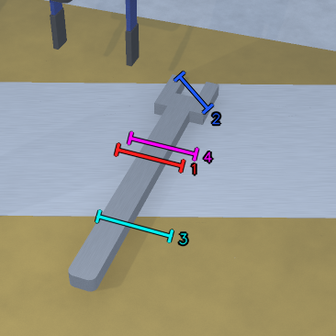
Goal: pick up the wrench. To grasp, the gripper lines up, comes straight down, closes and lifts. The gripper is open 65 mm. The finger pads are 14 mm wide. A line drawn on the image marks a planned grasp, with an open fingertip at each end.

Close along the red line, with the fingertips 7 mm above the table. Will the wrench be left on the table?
No.
